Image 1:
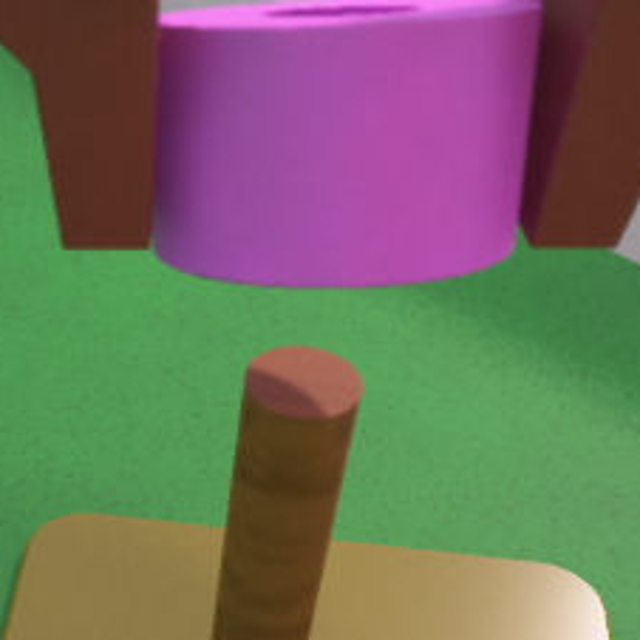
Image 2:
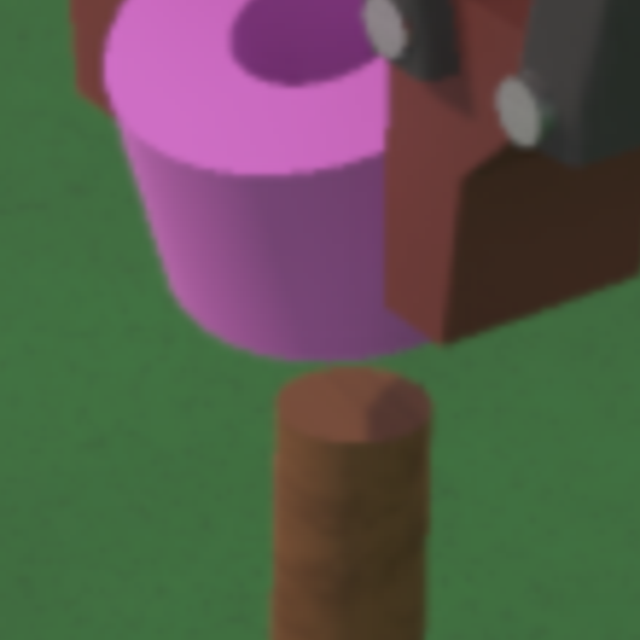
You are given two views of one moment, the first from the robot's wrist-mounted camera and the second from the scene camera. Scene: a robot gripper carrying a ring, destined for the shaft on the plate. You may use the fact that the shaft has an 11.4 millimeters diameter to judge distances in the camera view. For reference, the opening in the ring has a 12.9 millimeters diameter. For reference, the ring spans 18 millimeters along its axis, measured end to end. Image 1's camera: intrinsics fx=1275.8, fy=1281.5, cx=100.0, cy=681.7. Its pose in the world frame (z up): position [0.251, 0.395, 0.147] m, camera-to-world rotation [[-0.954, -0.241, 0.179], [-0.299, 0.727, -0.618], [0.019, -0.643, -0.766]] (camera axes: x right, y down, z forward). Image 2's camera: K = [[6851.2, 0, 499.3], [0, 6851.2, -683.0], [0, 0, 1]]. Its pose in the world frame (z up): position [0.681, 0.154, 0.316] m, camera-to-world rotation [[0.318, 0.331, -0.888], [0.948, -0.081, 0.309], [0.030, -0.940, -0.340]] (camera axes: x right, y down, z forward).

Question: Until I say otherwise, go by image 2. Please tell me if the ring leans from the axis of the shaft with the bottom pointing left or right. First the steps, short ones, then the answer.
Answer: Bottom at [372, 213]
10 mm back along its center line: [342, 110]
If it were straight, that would be at [376, 88]
The difference has a component of 33.0 px left
At about 13.98 px/mm, that's 33.0 / 13.98 = 2.4 mm
Its back end leans asin(2.4 / 10) = 14° that way, so its bottom points right
=> Right
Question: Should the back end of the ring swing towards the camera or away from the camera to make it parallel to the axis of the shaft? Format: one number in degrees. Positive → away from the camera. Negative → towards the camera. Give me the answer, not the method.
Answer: 15
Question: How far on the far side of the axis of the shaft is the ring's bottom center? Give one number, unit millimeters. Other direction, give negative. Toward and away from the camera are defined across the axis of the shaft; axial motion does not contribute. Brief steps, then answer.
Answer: Image 2: bottom at [372, 213], shaft at [354, 404]
Image 1: bottom at [329, 246], shaft at [303, 381]
Let g be the gap along the axis, d the offset away from image 2's camera, and s the offset to the right in image 2
s ≈ 1.0 mm
In image 2 it looks 13.6 mm out along the axis: 0.88 g + 0.48 d = 13.6
In image 1 it looks 0.3 mm across the axis (right is positive): 0.91 d - 0.41 s = 0.3
Solving: g = 15.0 mm, d = 0.8 mm
=> 0.8
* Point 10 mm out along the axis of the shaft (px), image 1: [318, 290]
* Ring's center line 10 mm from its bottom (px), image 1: [335, 121]
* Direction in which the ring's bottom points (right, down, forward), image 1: [0.04, 0.86, 0.51]
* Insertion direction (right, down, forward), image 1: [-0.02, 0.64, 0.77]
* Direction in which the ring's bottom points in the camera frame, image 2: [0.21, 0.81, 0.55]
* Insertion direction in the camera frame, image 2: [-0.03, 0.94, 0.34]
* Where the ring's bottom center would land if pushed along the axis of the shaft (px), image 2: [367, 400]
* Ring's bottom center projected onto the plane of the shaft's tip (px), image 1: [304, 389]
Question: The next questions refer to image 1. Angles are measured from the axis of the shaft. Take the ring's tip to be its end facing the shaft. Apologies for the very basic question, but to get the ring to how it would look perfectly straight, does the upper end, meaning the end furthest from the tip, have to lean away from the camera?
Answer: No
